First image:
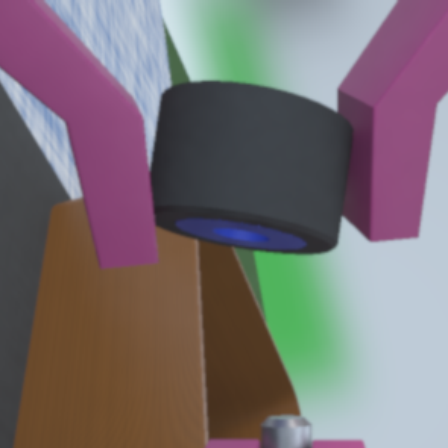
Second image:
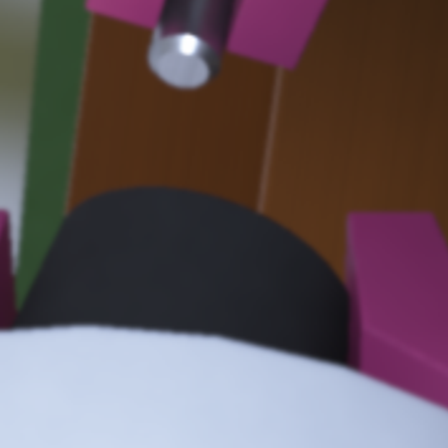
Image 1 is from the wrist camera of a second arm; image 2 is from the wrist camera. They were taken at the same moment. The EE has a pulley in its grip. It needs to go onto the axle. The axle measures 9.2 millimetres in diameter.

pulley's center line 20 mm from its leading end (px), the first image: [257, 122]
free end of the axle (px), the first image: [286, 417]
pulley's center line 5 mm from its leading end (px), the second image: [191, 322]
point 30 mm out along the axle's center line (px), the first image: [286, 248]

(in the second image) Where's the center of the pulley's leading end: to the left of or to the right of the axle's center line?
right

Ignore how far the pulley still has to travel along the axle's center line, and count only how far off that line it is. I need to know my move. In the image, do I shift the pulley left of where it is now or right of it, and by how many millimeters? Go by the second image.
Left of it, 7.9 mm

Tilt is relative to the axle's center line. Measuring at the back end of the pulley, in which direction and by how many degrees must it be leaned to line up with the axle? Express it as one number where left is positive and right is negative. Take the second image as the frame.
-8.3°
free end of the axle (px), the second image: [182, 69]

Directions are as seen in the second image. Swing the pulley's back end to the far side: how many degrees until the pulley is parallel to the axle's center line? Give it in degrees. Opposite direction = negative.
-1.8
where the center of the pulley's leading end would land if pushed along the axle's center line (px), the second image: [247, 73]
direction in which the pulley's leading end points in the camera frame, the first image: [-0.14, 0.99, -0.02]
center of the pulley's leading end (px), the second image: [205, 284]

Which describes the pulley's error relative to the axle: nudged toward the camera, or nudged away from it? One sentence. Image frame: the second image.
It's nudged toward the camera.

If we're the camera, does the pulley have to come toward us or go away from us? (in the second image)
away from us
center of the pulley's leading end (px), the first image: [241, 235]
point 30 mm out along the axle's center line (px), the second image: [136, 263]
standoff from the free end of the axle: 32.0 mm
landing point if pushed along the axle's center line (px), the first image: [241, 418]

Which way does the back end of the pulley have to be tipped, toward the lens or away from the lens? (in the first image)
Toward the lens

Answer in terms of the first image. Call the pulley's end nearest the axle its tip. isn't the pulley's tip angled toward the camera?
yes
